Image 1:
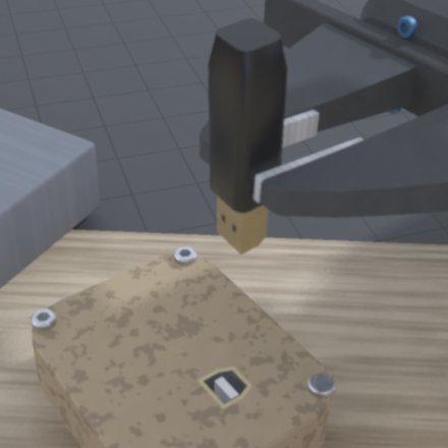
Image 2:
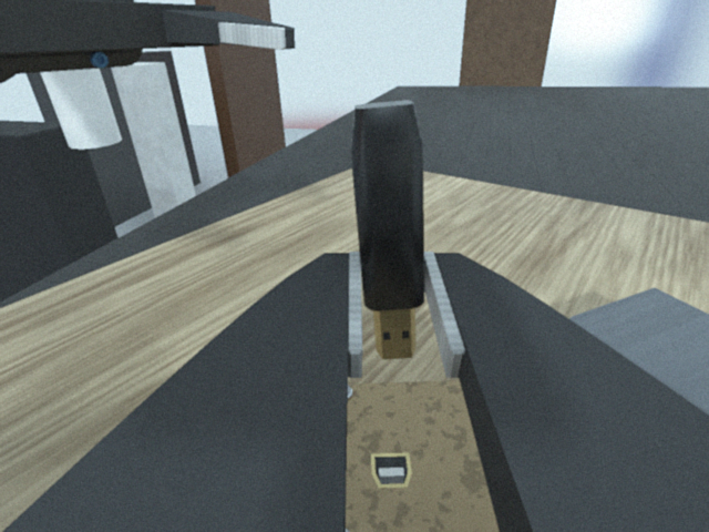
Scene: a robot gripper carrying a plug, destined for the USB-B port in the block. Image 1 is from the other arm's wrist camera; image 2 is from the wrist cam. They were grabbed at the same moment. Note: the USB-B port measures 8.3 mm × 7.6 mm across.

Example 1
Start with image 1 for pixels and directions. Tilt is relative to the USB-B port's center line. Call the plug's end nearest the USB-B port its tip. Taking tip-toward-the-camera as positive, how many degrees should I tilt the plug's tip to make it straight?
5.0 degrees
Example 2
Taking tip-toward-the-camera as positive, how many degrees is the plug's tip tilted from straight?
-5.0 degrees
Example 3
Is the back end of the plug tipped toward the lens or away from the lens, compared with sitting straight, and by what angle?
Toward the lens, 5.0°
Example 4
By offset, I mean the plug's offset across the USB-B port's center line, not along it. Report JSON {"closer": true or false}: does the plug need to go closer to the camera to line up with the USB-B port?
{"closer": true}
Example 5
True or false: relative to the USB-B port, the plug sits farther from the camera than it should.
True
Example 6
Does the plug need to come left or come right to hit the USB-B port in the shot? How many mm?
Left, 2.1 mm
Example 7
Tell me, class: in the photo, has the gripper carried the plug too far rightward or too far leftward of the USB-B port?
It has carried it too far rightward.
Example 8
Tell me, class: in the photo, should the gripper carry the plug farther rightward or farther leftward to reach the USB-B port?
It should carry it farther leftward.
